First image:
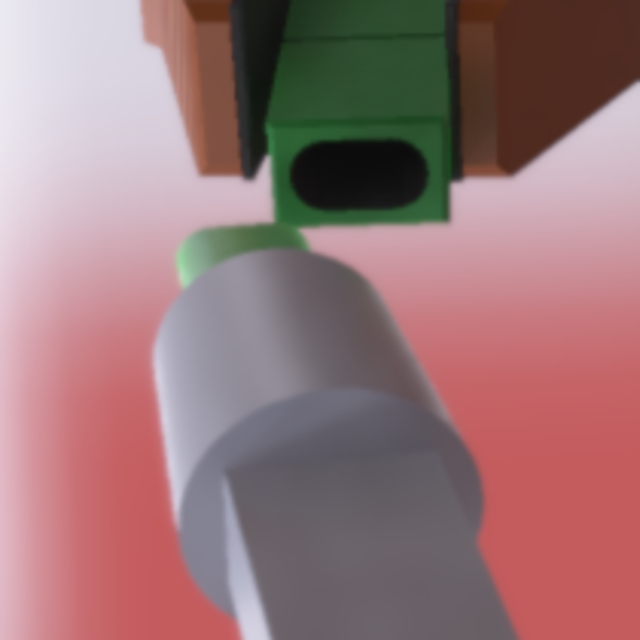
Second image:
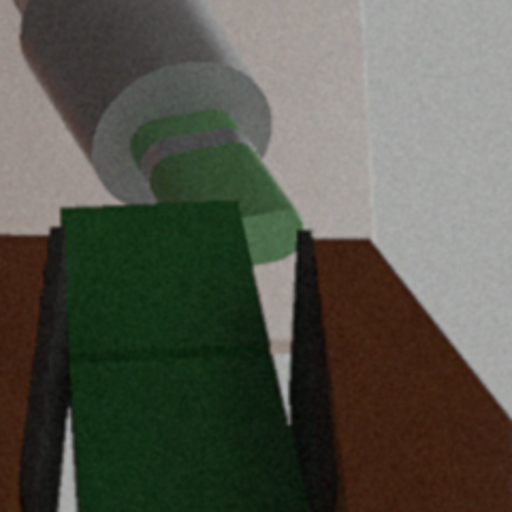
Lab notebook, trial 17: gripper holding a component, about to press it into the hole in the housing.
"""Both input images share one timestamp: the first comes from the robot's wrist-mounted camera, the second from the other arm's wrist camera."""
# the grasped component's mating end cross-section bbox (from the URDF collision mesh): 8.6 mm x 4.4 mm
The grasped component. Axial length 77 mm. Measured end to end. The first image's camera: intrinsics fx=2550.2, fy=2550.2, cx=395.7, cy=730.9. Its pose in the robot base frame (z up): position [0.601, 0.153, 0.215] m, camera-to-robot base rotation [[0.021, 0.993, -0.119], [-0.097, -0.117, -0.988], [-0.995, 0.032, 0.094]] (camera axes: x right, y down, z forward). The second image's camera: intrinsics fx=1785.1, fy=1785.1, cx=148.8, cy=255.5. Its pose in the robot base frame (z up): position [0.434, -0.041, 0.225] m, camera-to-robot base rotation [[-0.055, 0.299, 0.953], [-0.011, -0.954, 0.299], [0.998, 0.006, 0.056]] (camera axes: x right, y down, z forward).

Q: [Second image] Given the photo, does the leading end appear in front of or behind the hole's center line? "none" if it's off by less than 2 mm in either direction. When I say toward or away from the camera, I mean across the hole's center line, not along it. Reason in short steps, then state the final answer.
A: The second image: leading end at (248, 242), hole at (148, 247)
The first image: leading end at (242, 255), hole at (359, 175)
Let g be the gap along the axis, d the offset away from the second image's camera, and s the offset to the right in the second image
s ≈ 6.7 mm
In the second image it looks -0.6 mm out along the axis: 0.55 g - 0.84 d + 0.04 s = -0.6
In the first image it looks 5.8 mm out along the axis: 0.35 g + 0.94 d - 0.01 s = 5.8
Solving: g = 5.1 mm, d = 4.4 mm
Final answer: Behind
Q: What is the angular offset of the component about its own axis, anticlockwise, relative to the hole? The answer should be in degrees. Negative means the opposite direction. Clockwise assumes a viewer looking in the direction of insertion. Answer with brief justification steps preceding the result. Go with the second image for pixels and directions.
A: Across its leading end, its midline runs from (193, 252) to (303, 231)
Matched to the hole, that would run from (193, 251) to (303, 233)
So it's rolled about 2° clockwise
Final answer: -2
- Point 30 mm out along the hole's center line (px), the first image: (337, 371)
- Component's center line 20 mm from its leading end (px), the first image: (287, 387)
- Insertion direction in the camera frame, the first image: [0.03, -0.54, 0.84]
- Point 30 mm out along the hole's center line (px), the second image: (119, 44)
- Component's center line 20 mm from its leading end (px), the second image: (165, 111)
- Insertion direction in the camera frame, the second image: [0.08, 0.54, -0.84]
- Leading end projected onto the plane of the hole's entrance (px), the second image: (258, 283)
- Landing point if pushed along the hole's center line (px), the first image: (248, 225)
